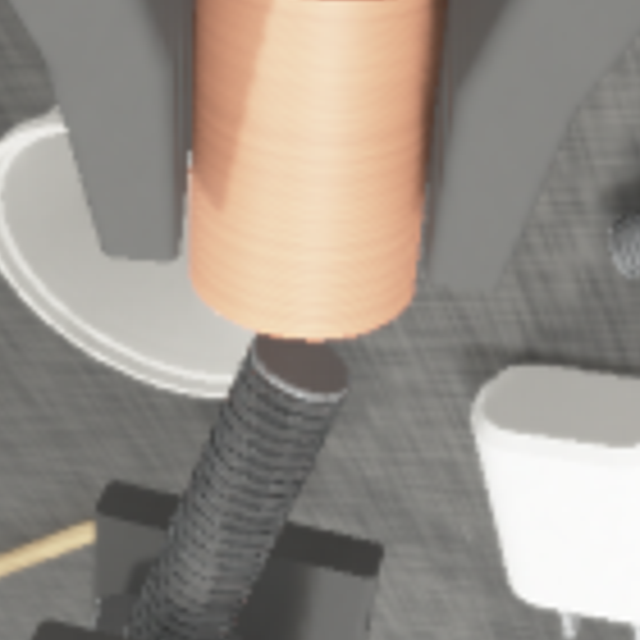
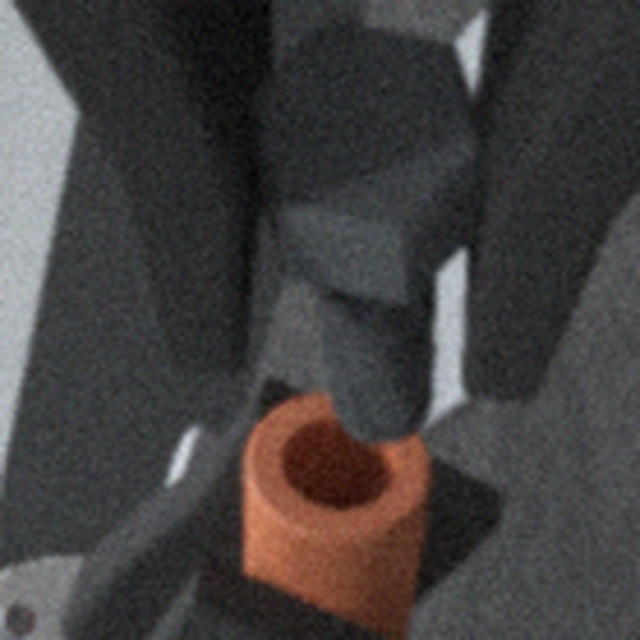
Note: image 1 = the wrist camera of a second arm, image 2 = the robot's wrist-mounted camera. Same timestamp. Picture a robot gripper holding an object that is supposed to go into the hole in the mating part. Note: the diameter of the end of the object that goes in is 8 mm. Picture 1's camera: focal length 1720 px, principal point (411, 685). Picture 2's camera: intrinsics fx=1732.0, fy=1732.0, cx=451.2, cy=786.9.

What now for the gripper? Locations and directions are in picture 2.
Swing the object's tail end 4 degrees right and 18 degrees to the far side, pivoting on its tip. Move the object 3.0 mm left. Then slide it straight in.
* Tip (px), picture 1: (302, 360)
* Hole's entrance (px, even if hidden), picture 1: (302, 279)
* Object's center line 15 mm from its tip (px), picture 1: (231, 514)
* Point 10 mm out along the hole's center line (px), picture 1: (293, 403)
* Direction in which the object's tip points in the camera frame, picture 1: [0.40, -0.66, -0.63]
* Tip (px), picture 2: (383, 397)
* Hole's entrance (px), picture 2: (339, 462)
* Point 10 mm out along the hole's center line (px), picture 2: (344, 379)
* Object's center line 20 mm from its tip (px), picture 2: (375, 274)
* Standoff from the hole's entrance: 8.4 mm
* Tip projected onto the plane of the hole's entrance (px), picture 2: (376, 466)
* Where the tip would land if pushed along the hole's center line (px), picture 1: (310, 256)

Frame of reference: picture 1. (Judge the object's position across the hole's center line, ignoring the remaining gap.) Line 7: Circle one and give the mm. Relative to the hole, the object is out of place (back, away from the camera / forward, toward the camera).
Back, away from the camera, 2.9 mm

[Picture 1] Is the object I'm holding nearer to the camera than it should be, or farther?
It's farther than it should be.
